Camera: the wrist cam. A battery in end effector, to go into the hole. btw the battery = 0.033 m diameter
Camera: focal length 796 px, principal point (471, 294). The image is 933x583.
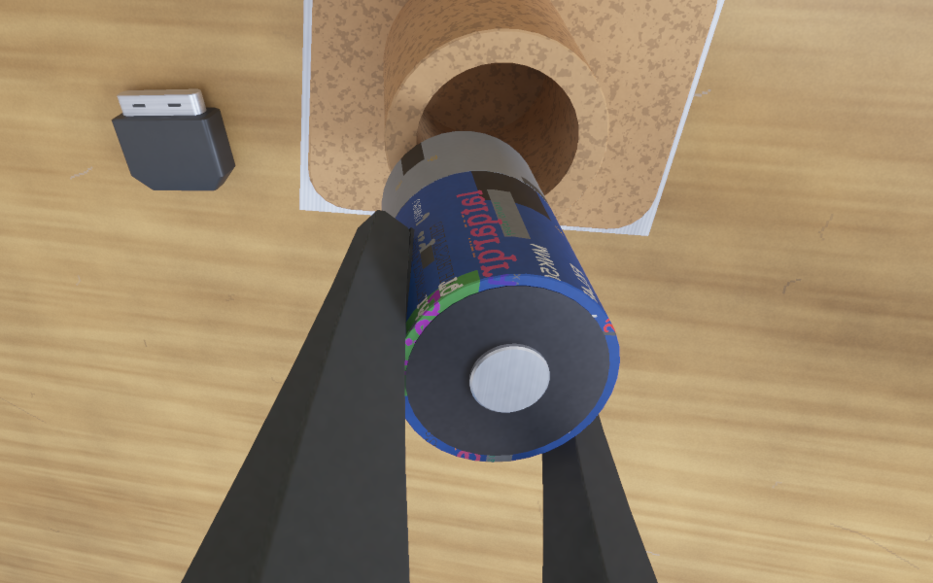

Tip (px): (460, 206)
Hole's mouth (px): (498, 142)
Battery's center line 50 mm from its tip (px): (497, 334)
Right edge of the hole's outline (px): (578, 124)
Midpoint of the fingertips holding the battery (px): (478, 291)
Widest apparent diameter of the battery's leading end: 157 px
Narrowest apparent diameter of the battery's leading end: 143 px
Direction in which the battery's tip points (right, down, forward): [-0.13, -0.49, 0.86]
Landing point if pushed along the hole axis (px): (456, 182)

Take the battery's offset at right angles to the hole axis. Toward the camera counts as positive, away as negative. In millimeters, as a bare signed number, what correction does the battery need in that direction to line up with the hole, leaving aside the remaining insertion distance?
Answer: 7.3

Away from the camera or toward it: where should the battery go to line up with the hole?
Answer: Toward it

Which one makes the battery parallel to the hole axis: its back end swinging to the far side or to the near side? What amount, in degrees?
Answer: Far side, 6°

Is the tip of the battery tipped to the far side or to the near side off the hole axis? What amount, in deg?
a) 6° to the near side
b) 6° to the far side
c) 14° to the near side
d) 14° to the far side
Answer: b
